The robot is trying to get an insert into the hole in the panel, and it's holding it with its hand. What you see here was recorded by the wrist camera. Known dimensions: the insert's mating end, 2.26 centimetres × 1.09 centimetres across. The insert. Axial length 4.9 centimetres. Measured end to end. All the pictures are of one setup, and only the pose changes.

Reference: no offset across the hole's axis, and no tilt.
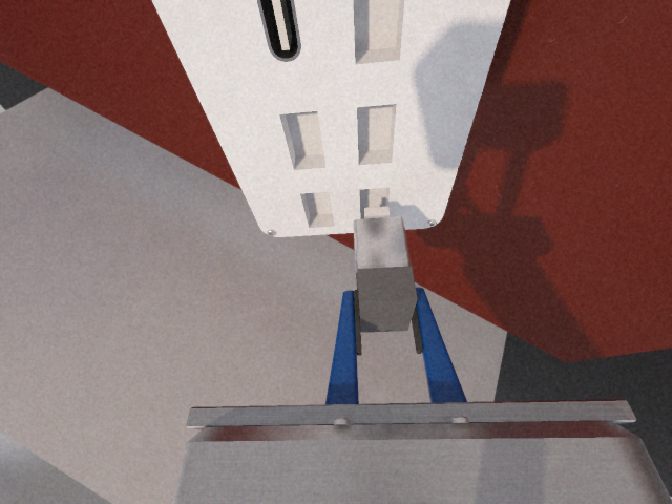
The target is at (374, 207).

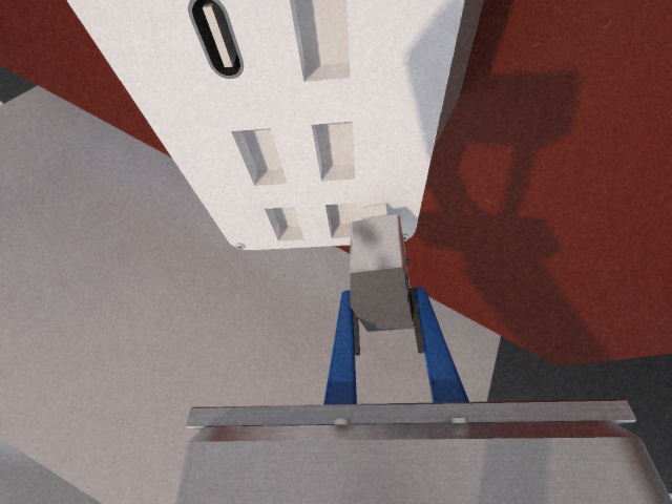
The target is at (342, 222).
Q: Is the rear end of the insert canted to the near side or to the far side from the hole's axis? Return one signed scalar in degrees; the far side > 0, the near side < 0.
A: 2
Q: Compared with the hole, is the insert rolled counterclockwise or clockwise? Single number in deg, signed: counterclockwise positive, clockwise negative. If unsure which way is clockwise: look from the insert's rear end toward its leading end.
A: 11
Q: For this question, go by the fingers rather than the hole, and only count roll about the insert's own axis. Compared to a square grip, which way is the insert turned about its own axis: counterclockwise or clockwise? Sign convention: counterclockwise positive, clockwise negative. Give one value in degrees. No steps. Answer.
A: 11
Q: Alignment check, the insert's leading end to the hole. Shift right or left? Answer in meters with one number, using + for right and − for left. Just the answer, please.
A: -0.0168
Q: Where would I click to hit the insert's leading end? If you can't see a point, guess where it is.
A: (377, 219)

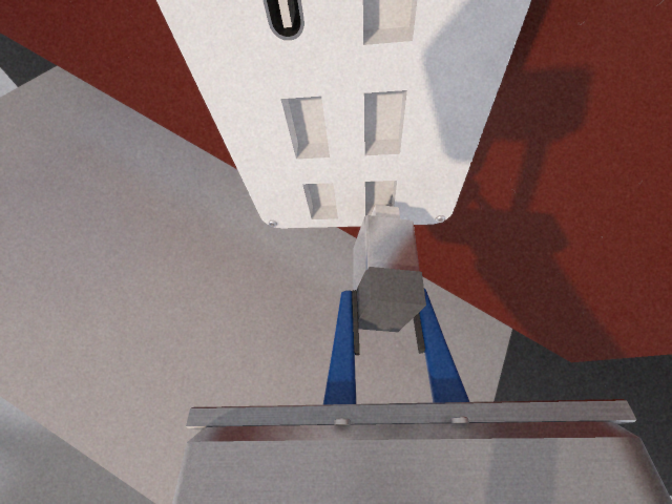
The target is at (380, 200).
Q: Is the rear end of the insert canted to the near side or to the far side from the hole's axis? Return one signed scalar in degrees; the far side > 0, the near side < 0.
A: 0
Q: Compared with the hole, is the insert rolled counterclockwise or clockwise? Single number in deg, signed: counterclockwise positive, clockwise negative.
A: -13
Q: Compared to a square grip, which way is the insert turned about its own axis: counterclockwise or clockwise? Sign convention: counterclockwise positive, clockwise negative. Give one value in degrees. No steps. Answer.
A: -13
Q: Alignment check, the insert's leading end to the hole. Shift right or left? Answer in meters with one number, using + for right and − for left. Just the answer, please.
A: 0.0004
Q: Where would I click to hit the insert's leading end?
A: (380, 220)

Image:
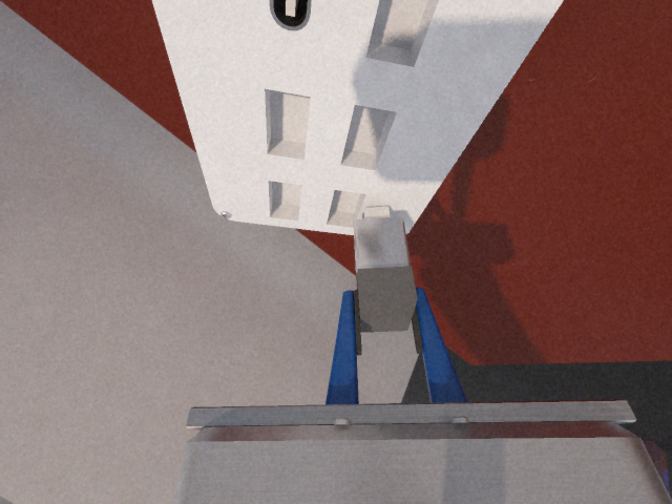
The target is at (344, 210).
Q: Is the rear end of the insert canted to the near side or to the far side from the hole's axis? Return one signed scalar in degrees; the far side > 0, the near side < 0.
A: -3
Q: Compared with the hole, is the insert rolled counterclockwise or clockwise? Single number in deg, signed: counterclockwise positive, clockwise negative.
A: 15
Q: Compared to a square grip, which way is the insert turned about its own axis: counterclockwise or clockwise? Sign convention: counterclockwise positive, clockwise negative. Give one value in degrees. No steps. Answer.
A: 0
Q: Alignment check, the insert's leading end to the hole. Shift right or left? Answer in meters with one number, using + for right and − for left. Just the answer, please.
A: -0.0147
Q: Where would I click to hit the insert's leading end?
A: (375, 222)

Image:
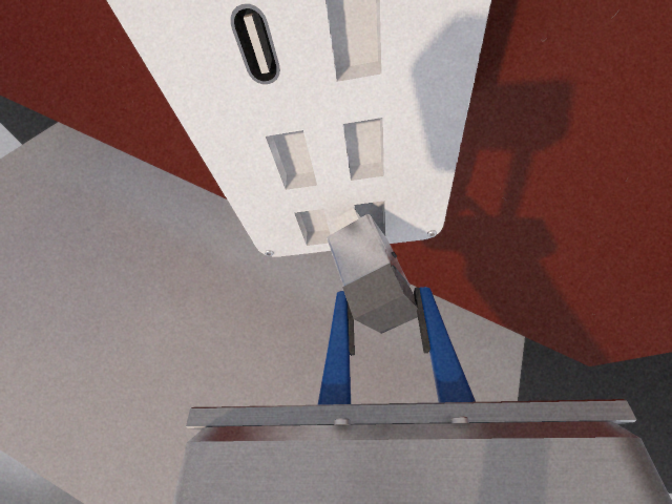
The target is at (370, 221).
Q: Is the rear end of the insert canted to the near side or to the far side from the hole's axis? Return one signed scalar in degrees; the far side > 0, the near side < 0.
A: 5
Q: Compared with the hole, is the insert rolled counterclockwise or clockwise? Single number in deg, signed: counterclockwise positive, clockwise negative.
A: 19
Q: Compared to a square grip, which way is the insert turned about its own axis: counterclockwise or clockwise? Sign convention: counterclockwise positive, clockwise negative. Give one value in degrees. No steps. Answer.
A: 22
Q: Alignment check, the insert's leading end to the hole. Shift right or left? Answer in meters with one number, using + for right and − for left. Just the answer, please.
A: 0.0090
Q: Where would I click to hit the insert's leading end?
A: (352, 224)

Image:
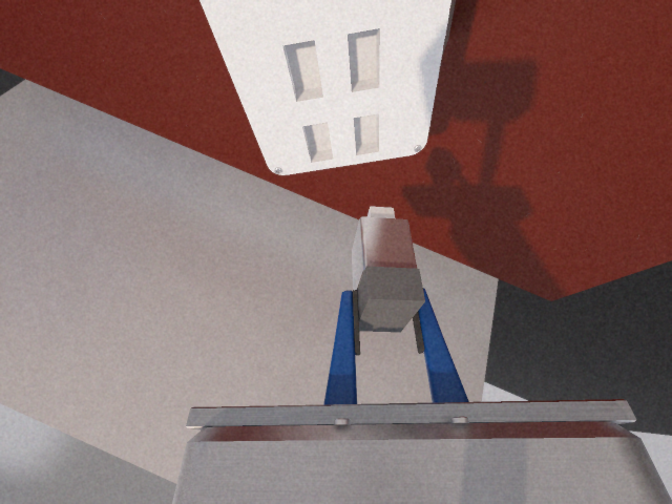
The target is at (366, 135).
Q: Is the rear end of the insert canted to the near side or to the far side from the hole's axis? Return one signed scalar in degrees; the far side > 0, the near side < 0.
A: -4
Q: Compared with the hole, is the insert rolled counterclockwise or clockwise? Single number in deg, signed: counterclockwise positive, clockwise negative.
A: -12
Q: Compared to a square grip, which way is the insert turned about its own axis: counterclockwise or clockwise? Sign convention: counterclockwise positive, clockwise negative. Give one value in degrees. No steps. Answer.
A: -11
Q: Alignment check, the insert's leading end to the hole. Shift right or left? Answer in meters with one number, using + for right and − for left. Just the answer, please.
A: 0.0050
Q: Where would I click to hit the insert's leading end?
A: (376, 222)

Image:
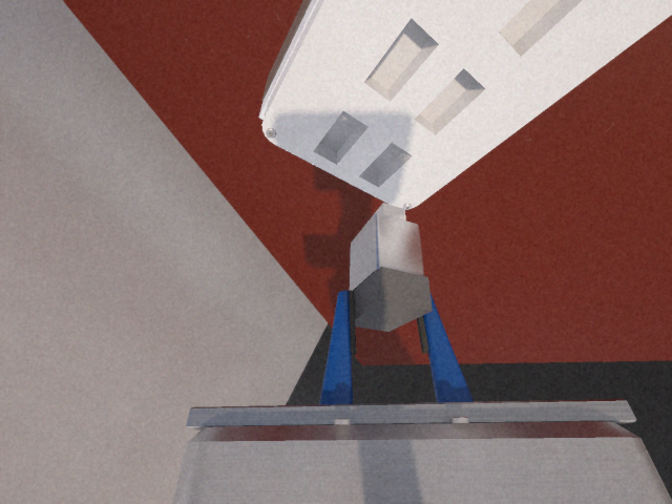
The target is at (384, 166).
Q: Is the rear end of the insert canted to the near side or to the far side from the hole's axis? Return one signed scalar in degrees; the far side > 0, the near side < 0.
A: 3
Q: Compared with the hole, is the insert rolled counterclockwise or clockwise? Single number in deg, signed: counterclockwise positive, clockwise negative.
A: 13
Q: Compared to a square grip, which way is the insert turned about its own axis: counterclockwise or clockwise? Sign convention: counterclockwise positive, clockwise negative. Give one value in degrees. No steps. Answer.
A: -26
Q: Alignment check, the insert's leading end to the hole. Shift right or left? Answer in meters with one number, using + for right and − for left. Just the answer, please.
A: 0.0042
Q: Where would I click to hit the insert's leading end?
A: (382, 218)

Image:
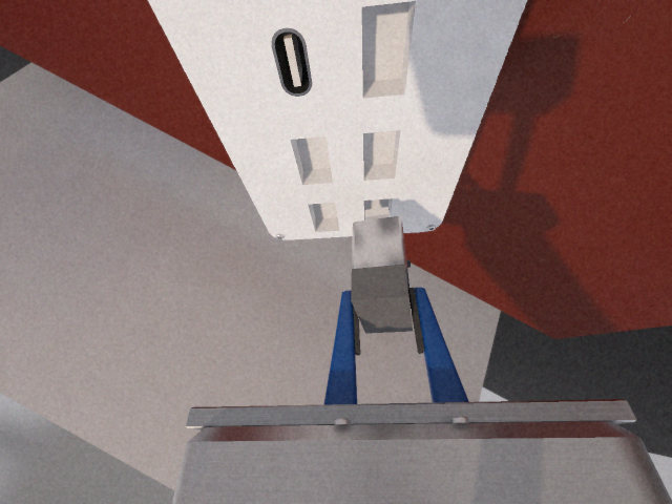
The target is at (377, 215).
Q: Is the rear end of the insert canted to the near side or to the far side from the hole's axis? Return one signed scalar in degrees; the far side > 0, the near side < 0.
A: -7
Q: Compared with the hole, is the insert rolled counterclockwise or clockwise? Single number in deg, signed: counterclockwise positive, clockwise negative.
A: 9
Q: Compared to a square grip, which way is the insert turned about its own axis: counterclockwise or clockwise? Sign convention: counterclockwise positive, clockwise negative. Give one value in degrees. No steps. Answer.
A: 9
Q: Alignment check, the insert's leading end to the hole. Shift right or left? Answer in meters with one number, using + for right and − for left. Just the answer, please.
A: -0.0006
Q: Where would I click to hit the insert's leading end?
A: (379, 223)
